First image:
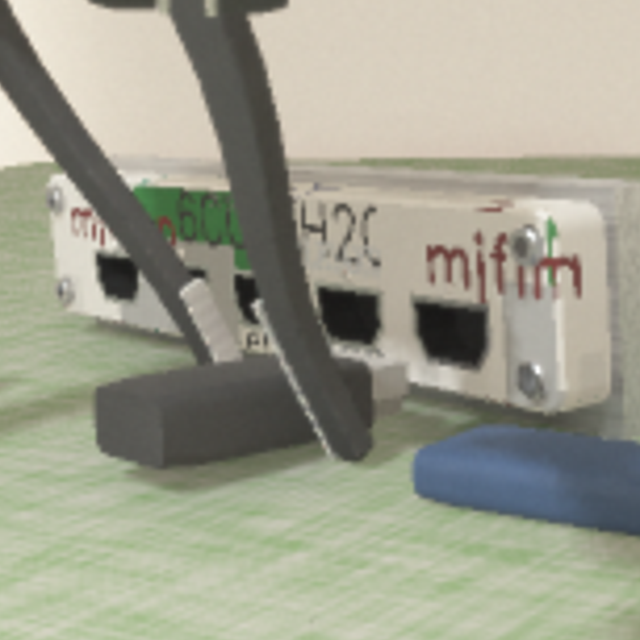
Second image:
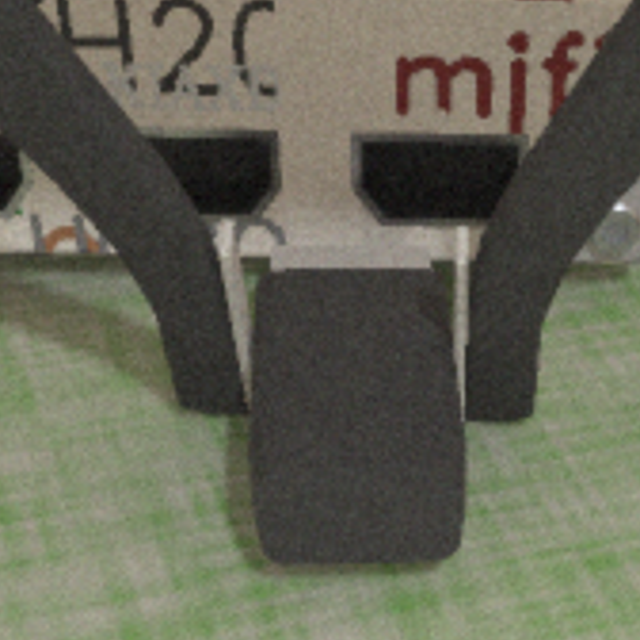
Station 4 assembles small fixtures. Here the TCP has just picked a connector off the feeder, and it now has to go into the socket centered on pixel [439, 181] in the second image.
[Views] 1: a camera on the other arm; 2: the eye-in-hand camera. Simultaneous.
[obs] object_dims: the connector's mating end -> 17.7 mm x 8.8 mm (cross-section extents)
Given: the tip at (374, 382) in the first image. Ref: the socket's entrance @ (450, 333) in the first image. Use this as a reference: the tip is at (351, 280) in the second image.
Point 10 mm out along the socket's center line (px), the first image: (401, 343)
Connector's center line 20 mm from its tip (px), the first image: (276, 400)
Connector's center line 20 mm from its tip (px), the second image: (354, 369)
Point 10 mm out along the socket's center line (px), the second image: (439, 223)
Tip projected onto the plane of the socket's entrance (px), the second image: (353, 243)
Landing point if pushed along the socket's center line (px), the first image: (415, 373)
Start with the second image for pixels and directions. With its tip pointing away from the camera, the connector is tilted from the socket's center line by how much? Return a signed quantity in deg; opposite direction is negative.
3
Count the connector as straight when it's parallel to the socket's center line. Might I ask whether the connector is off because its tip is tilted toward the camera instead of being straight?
No
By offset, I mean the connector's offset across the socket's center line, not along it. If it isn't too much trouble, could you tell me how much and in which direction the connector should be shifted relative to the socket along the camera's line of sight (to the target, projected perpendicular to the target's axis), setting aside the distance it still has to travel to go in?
8.4 mm toward the camera
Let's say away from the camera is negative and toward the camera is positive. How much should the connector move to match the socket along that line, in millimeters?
+8.4 mm
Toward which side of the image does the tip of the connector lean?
Left
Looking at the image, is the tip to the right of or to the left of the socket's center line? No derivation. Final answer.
Left
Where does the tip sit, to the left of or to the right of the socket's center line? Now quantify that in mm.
9.8 mm left
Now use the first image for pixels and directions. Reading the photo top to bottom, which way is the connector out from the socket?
Toward the bottom
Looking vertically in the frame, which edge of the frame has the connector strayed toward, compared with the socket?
The bottom edge
